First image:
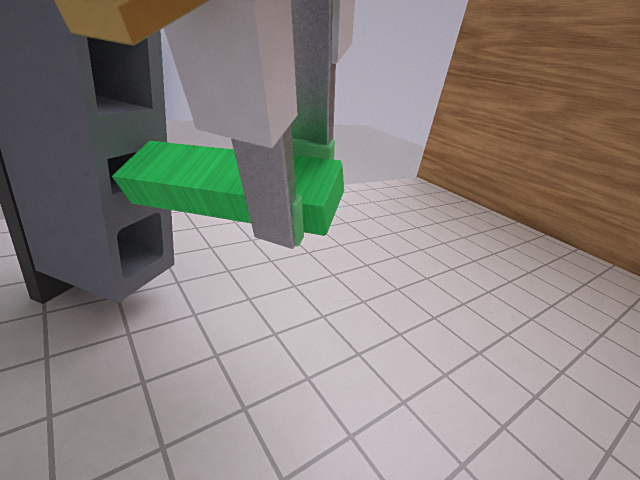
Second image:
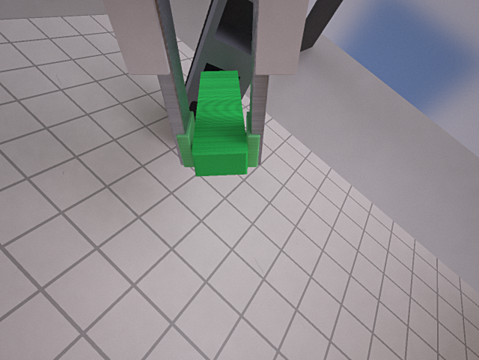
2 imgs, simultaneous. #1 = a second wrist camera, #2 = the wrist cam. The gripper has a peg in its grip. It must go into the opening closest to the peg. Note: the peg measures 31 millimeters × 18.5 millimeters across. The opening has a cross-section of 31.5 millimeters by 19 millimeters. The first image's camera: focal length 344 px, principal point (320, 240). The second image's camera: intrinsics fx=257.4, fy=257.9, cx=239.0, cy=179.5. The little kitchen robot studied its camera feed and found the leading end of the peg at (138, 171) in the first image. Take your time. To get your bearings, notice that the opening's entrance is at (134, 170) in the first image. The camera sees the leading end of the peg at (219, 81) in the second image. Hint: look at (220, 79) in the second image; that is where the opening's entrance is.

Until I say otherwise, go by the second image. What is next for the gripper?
Swing the peg's back end 2° left and 7° to the far side, pivoting on its tip. Turn it 24° clockwise, as seen from its back end. Then push it straight in.
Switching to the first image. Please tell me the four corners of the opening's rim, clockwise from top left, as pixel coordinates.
(107, 158), (154, 147), (156, 179), (112, 194)
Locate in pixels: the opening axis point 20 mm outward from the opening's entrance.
(164, 178)
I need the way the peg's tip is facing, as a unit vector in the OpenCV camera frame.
[-0.95, -0.16, 0.28]
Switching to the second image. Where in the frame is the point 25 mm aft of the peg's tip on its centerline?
(220, 94)
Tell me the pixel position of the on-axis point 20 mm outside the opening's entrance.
(218, 92)
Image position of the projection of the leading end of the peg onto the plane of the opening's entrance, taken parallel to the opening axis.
(220, 79)
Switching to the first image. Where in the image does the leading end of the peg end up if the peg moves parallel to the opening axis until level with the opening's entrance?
(134, 170)
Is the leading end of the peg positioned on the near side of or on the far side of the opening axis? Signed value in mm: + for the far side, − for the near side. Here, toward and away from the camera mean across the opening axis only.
0
